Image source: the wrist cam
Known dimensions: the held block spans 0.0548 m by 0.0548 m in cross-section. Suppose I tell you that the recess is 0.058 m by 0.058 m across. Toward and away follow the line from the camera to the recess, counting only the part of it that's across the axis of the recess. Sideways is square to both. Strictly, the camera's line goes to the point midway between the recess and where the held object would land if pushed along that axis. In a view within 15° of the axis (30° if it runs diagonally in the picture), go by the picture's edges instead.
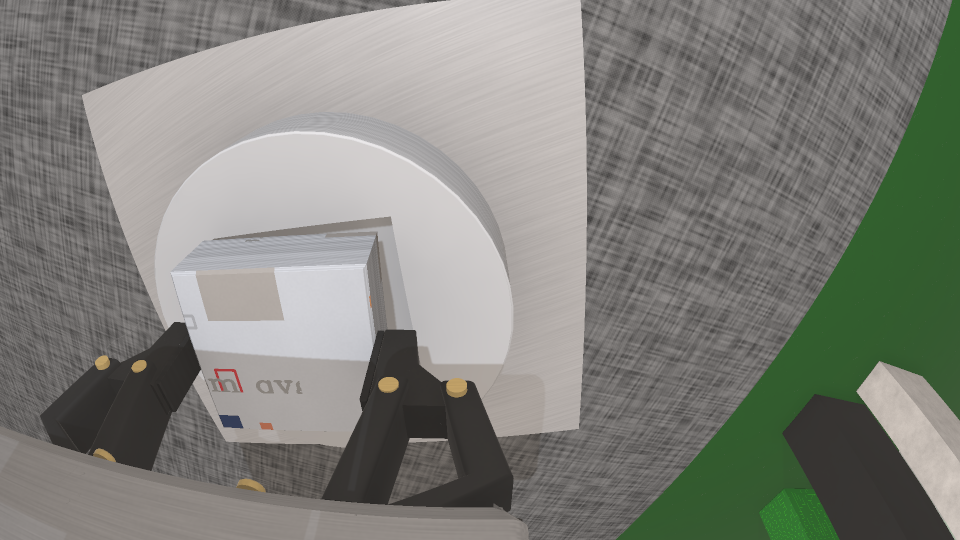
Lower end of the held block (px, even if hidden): (300, 316)
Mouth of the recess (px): (319, 310)
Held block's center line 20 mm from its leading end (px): (283, 353)
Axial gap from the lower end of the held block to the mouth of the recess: 3.5 mm
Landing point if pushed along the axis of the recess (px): (303, 310)
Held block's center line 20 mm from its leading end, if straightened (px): (281, 357)
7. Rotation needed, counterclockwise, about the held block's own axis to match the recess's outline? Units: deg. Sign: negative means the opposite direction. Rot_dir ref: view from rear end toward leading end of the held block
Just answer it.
5
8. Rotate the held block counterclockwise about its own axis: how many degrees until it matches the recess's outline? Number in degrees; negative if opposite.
5
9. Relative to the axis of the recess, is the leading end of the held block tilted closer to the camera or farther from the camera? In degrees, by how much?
Farther, 5 degrees
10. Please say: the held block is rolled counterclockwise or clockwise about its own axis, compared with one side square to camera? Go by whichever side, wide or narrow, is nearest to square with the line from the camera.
Counterclockwise
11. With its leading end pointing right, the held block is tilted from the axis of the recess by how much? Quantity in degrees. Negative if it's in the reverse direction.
-1
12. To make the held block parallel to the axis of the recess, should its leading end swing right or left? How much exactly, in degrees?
Right, 1 degree
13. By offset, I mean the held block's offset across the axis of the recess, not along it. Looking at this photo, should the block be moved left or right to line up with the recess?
It should be moved right.
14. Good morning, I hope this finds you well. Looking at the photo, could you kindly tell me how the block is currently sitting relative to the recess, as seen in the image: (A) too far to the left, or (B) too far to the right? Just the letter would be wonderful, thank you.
A
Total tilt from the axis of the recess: 5 degrees
